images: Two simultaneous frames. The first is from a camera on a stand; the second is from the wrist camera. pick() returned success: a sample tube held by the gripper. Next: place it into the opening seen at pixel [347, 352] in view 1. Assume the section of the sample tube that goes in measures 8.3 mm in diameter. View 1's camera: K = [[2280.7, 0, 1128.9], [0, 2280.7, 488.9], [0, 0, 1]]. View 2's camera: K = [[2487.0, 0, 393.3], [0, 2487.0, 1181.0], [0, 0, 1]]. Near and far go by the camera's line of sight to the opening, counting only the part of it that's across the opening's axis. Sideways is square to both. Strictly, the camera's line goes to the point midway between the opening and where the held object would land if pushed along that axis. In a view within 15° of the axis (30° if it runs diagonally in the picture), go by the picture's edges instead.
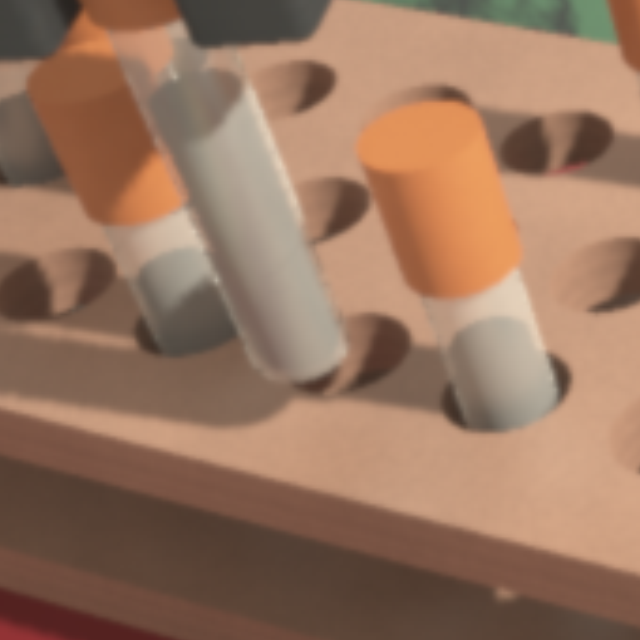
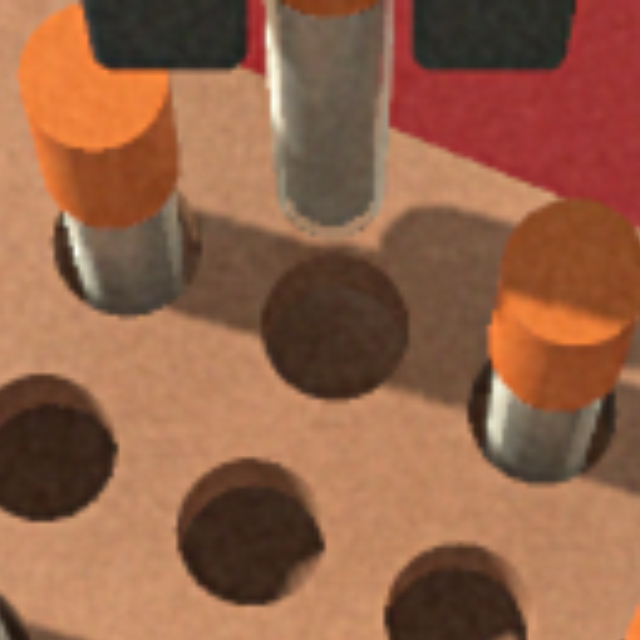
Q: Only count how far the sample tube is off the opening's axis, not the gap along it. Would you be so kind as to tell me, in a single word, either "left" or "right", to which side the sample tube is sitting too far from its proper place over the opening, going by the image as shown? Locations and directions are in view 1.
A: left

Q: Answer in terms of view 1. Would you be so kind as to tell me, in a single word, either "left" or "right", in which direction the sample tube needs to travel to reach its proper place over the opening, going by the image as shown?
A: right

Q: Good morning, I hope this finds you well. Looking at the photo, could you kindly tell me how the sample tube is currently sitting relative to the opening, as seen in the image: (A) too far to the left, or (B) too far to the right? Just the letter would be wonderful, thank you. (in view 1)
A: A

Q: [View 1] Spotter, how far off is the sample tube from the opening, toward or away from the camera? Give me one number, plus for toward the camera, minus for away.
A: +7.2 mm

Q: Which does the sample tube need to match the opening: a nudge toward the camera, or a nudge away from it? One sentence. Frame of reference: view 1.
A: It needs a nudge away from the camera.

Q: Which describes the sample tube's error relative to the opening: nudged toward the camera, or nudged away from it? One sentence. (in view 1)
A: It's nudged toward the camera.
